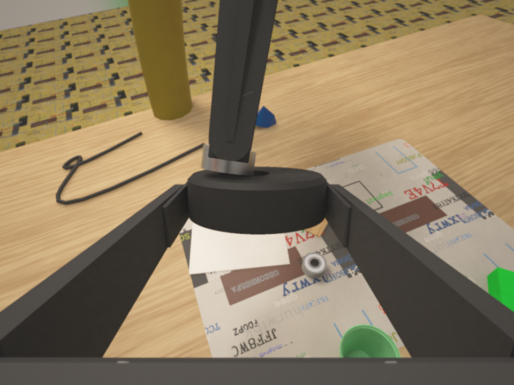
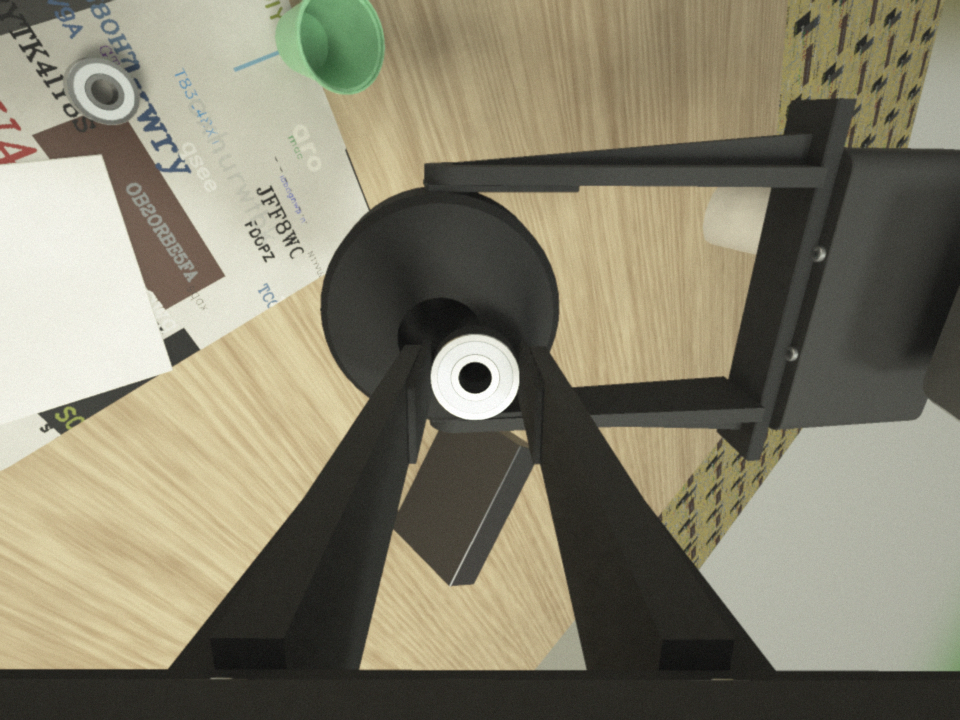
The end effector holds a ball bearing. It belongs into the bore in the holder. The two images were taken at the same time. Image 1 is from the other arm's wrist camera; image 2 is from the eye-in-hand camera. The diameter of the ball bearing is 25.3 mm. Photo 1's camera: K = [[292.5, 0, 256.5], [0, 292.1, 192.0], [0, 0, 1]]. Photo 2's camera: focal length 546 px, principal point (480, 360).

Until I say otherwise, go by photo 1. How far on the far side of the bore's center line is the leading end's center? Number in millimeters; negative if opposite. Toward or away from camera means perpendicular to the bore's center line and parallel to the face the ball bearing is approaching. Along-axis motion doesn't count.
-9.6
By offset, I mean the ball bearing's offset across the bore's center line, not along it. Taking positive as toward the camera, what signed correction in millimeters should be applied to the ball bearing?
-9.6 mm
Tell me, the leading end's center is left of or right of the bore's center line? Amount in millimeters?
8.9 mm left
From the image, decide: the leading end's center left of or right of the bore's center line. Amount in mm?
8.9 mm left
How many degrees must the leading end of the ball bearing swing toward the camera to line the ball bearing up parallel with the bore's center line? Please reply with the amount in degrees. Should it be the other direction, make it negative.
-4
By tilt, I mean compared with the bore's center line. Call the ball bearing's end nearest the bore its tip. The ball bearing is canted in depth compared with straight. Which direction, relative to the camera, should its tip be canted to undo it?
Away from the camera
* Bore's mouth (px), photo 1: (245, 173)
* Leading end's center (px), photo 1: (227, 171)
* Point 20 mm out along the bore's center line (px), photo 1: (244, 133)
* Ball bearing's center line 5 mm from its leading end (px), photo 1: (228, 160)
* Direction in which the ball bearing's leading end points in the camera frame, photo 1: [-0.14, 0.98, 0.12]
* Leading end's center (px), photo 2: (475, 366)
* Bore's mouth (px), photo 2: (440, 339)
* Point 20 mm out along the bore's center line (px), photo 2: (441, 367)
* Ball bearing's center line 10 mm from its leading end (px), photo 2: (475, 376)
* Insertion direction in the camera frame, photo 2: [-0.08, -0.40, 0.91]
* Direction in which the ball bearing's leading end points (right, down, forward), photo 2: [-0.01, -0.27, 0.96]
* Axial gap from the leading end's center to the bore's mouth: 2.1 mm
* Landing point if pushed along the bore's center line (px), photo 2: (474, 364)
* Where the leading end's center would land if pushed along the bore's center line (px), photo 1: (227, 175)
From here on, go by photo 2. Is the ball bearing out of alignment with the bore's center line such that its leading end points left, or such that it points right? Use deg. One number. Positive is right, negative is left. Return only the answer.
3
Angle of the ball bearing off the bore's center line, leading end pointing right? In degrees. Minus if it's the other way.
3
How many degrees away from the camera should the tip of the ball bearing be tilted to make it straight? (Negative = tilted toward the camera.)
-8°
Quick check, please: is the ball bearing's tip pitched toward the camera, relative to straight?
No
